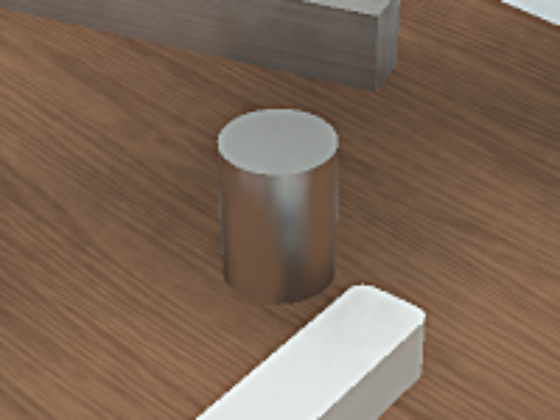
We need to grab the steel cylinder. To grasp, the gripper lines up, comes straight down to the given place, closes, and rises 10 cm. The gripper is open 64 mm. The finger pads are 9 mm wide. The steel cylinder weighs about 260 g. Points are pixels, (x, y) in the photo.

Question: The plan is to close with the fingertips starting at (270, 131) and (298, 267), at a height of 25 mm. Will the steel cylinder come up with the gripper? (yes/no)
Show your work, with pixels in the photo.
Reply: Way in: clear.
The fingers overlap it by 17 mm from their tips.
Width at the pads: 31 mm
Once gripped, the pads press on it head-on.
Weight: about 260 g
Center of mass: (278, 206), 1 mm horizontally from the middle of where it's gripped
The pads can hold that.
Answer: yes
